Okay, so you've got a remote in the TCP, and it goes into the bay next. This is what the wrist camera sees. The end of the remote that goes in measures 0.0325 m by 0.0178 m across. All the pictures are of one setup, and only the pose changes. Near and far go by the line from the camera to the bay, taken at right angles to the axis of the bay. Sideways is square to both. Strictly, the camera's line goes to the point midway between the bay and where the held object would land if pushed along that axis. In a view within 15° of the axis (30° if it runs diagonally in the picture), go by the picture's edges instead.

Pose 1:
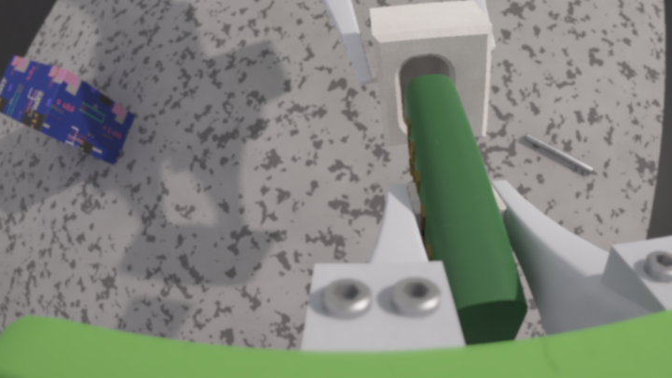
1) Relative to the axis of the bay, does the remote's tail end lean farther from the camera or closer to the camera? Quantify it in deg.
0 deg

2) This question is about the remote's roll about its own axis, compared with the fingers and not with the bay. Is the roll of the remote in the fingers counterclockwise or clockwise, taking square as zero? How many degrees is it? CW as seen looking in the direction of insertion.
6 deg counterclockwise

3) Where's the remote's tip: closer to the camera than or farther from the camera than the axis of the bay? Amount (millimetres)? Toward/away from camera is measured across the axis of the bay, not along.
0.1 mm closer

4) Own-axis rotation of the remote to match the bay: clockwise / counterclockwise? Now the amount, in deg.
0 deg

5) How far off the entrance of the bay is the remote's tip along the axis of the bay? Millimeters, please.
11.1 mm

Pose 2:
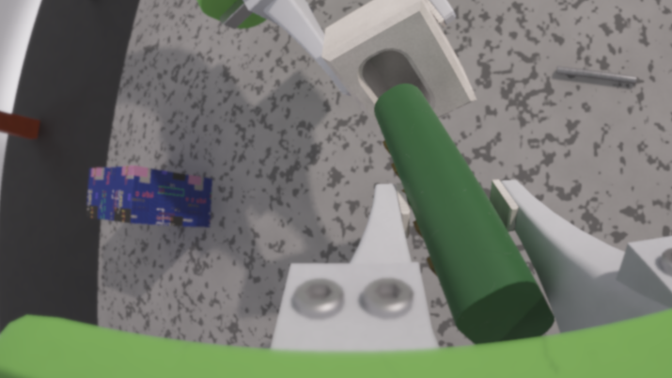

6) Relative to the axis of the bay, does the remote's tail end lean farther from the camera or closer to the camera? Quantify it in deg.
4 deg closer

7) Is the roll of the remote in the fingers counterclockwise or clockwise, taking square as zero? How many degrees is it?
32 deg counterclockwise

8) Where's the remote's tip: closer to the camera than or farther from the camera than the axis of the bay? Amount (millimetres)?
2.3 mm farther

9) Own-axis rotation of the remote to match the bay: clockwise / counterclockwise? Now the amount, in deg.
0 deg

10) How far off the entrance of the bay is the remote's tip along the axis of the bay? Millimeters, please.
19.6 mm

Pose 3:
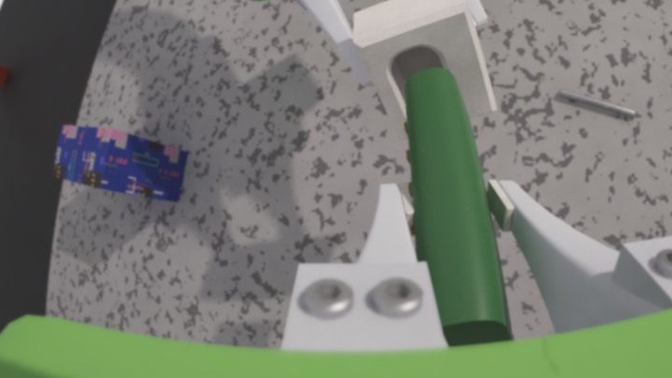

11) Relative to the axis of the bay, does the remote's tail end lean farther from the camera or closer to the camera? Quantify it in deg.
3 deg farther

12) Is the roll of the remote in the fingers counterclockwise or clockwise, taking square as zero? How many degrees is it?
24 deg counterclockwise

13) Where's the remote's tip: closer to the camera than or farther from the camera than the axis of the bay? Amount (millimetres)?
0.7 mm closer

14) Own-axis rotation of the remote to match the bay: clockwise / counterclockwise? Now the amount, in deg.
2 deg clockwise

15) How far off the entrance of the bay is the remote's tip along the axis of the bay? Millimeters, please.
14.2 mm

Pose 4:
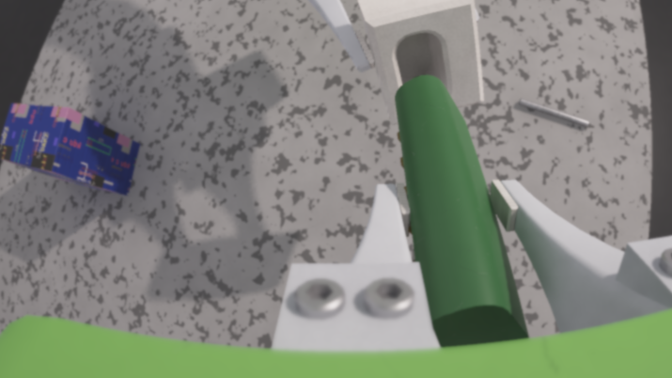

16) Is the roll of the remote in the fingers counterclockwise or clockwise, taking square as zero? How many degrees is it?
32 deg counterclockwise

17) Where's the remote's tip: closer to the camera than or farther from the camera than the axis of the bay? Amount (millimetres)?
1.0 mm farther

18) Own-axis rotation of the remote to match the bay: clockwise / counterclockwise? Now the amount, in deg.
19 deg clockwise

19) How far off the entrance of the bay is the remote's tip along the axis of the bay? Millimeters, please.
25.3 mm

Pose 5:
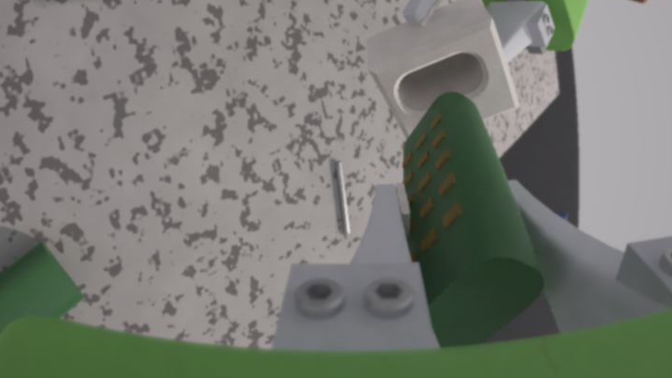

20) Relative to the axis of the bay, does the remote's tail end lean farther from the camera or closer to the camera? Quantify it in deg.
13 deg closer

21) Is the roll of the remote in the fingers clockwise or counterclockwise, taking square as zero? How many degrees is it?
31 deg clockwise

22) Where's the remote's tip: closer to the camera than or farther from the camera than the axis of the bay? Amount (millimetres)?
9.0 mm farther

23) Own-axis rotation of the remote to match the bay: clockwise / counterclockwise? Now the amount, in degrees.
34 deg clockwise

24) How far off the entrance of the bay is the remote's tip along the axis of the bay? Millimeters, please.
15.9 mm

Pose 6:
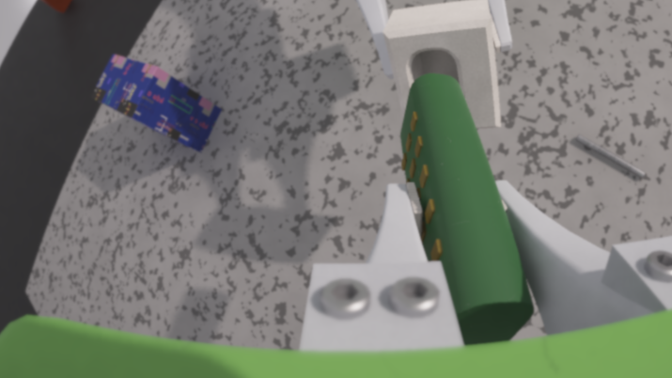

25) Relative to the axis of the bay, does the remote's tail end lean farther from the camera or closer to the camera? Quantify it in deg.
1 deg farther

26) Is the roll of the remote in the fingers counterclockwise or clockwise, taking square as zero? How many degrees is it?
7 deg clockwise

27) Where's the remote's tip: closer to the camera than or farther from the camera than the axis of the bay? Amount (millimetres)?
4.5 mm closer

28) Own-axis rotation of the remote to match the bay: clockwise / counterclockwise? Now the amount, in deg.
21 deg counterclockwise

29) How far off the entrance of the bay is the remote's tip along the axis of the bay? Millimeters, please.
26.3 mm

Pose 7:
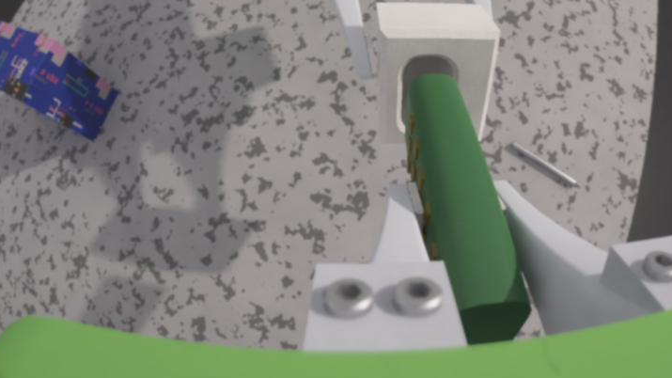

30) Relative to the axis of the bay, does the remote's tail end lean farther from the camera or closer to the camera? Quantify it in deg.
0 deg

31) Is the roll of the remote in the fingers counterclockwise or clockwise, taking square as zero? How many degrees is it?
0 deg

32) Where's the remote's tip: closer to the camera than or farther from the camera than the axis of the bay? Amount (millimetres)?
0.0 mm

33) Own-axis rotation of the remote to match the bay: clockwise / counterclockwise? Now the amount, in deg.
0 deg

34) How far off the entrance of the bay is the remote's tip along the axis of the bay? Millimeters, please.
10.0 mm

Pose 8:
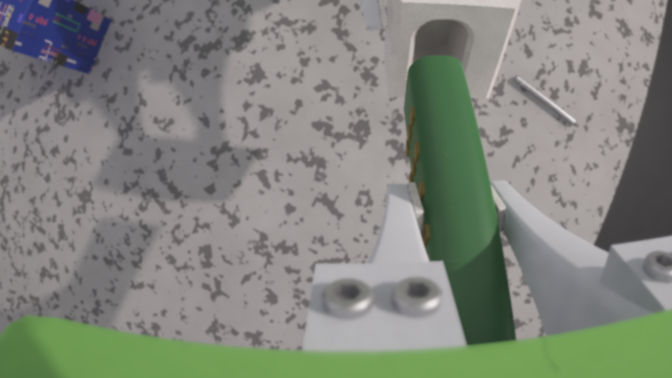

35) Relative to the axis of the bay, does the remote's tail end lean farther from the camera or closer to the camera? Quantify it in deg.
2 deg farther

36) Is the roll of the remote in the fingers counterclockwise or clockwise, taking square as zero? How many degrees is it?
0 deg

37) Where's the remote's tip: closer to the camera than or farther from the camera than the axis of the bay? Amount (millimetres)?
1.6 mm closer

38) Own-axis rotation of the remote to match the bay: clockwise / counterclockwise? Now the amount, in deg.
1 deg clockwise

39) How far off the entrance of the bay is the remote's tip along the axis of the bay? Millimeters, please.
15.7 mm
